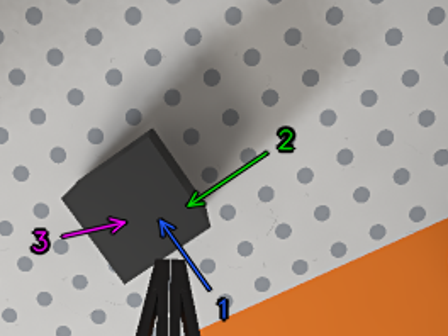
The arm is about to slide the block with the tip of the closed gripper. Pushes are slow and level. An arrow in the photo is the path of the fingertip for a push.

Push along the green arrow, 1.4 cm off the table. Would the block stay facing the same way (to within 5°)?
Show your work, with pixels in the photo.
The push goes from (266, 153) to (188, 205).
In the photo, it goes mostly left.
The center of mass is at (139, 201). Projected to the push's height, it's at (140, 196).
The push's line passes below the center of mass.
Pushing left, below the center of mass, turns it clockwise.
Answer: No
